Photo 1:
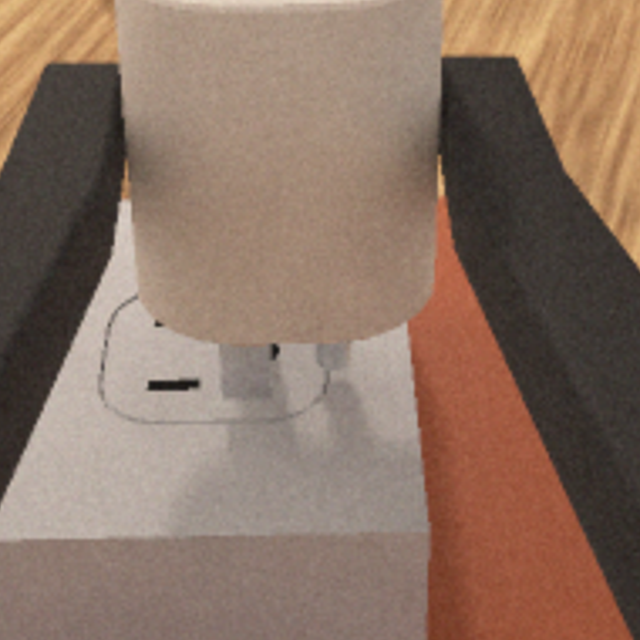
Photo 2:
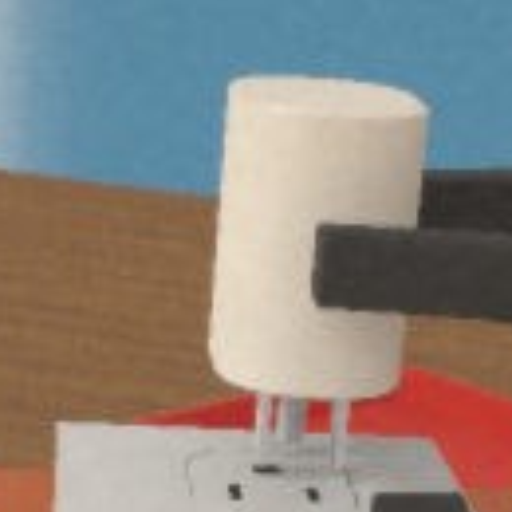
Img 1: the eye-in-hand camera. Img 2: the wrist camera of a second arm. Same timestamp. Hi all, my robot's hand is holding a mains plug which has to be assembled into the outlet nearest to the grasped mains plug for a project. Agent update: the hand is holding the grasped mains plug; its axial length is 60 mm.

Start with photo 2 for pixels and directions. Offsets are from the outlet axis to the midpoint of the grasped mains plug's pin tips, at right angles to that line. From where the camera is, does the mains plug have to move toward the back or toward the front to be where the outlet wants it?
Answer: front
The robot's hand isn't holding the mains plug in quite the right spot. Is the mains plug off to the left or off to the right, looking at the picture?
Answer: It's off to the right.
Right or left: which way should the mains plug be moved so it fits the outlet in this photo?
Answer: left
